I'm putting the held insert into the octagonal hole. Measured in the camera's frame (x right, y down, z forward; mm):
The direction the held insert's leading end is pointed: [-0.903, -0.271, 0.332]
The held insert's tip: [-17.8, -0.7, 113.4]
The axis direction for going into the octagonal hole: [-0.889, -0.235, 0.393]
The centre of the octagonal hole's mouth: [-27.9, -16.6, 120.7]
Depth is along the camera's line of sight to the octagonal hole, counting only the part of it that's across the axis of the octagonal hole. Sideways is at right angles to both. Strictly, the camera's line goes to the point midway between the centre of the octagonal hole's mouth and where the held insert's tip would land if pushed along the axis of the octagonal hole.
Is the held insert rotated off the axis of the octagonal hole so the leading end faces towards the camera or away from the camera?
Towards
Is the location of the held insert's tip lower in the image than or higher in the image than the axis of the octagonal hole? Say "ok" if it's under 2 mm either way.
Lower
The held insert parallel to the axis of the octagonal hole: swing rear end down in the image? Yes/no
No
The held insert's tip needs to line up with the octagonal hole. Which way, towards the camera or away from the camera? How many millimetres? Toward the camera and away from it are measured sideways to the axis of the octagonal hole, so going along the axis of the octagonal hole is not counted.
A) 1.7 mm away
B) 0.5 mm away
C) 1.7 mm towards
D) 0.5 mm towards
A
